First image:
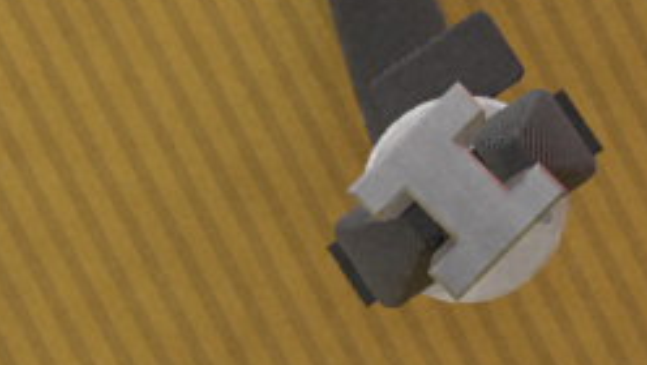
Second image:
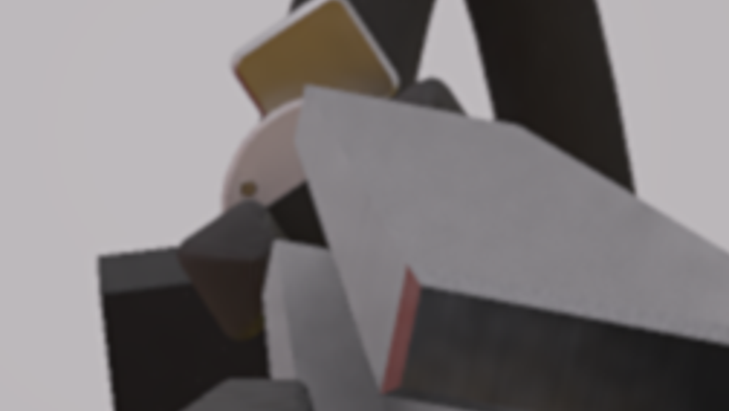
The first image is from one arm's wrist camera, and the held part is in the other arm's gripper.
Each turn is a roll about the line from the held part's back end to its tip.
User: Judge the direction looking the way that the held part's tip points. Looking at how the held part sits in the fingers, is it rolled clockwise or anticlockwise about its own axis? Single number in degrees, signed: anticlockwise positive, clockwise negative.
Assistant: -11
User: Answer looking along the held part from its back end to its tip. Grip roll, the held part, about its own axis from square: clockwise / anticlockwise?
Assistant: Clockwise
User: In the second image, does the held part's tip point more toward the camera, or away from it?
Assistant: Away
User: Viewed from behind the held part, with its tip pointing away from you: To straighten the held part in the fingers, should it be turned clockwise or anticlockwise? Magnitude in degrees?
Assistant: 11° anticlockwise
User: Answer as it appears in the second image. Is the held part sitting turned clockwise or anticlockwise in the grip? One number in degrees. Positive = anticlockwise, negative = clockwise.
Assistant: -11
